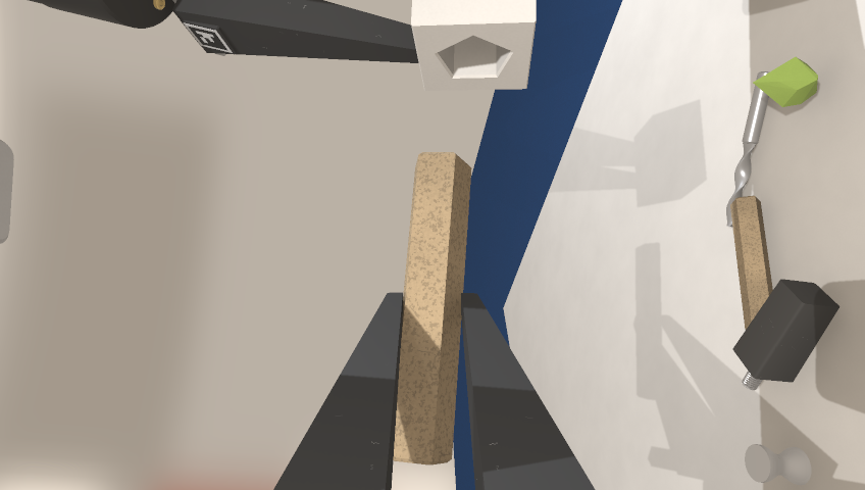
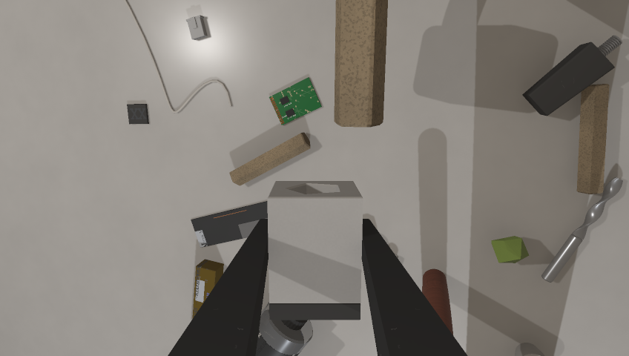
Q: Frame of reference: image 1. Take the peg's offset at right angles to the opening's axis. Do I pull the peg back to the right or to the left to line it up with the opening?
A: right
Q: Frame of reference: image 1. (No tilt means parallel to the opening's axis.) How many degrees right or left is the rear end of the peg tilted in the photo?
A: 3° left.
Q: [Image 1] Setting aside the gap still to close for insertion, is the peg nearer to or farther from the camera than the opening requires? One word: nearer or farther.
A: farther
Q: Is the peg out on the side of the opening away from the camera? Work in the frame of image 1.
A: Yes
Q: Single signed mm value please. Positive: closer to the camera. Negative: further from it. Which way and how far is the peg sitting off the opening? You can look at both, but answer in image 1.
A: -17.0
